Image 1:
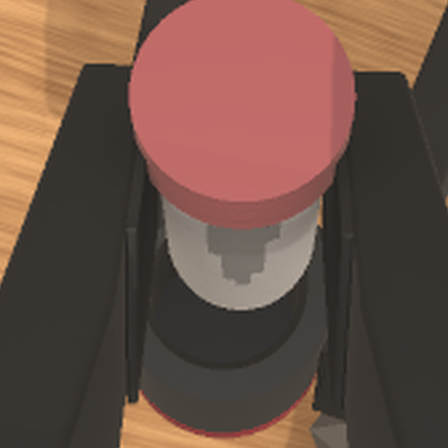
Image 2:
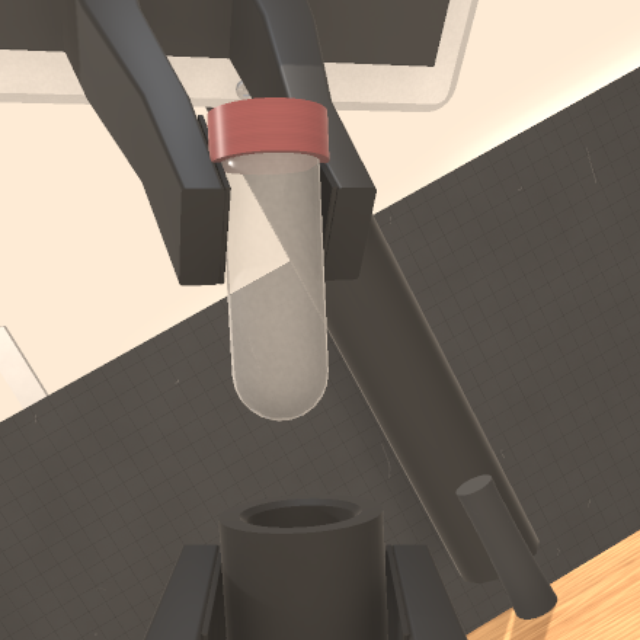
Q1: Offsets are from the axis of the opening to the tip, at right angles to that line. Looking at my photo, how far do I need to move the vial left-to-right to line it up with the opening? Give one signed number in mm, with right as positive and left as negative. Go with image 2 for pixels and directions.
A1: +1.8 mm
